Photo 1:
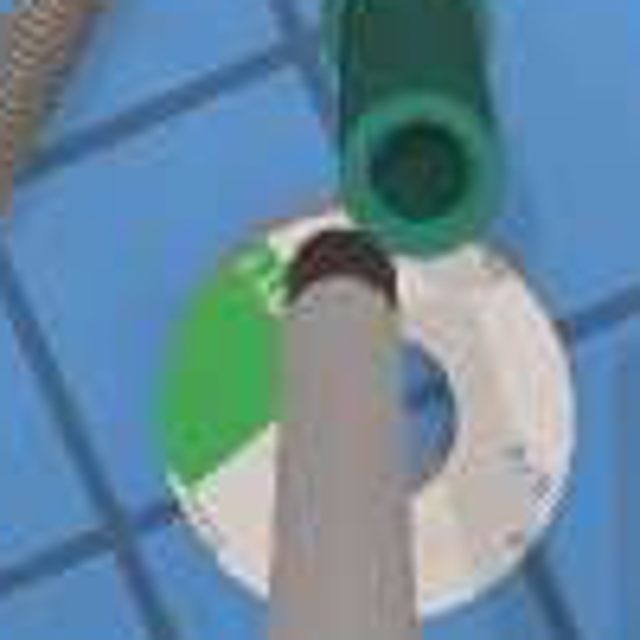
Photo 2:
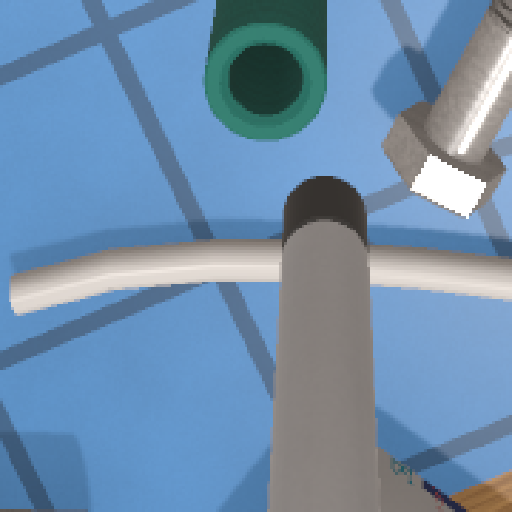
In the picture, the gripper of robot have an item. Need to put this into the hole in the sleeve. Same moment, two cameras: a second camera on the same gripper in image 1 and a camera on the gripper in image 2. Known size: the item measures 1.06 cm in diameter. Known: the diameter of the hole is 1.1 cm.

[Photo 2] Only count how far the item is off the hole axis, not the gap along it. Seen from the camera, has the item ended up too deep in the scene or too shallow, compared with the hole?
Too deep

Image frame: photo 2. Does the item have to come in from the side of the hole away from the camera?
Yes

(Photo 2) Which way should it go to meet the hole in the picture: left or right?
Left
